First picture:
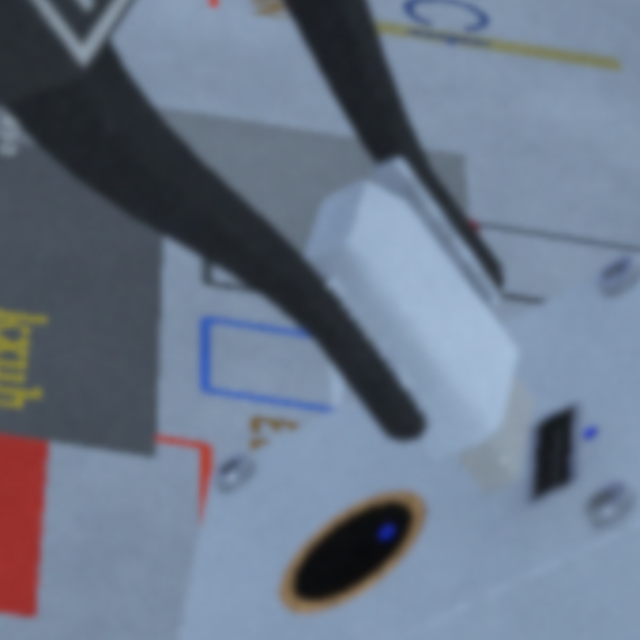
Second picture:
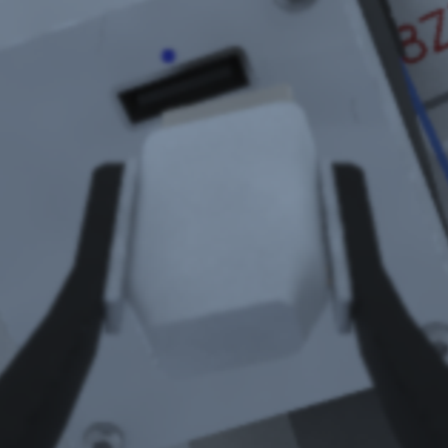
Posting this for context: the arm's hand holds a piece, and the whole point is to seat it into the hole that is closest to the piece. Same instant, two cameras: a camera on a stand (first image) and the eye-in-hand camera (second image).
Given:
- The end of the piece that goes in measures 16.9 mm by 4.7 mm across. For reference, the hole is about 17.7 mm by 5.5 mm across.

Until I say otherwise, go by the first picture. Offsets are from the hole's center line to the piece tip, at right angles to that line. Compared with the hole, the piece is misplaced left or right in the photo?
Left

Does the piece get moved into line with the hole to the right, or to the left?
right

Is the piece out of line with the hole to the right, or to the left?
left

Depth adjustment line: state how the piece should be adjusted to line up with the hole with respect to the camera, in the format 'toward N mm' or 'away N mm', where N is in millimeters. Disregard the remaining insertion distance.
away 5.2 mm

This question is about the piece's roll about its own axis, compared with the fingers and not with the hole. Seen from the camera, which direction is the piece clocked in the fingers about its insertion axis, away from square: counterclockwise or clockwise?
counterclockwise

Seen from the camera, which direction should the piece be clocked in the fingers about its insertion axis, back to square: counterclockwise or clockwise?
clockwise

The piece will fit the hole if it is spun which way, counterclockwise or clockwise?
counterclockwise
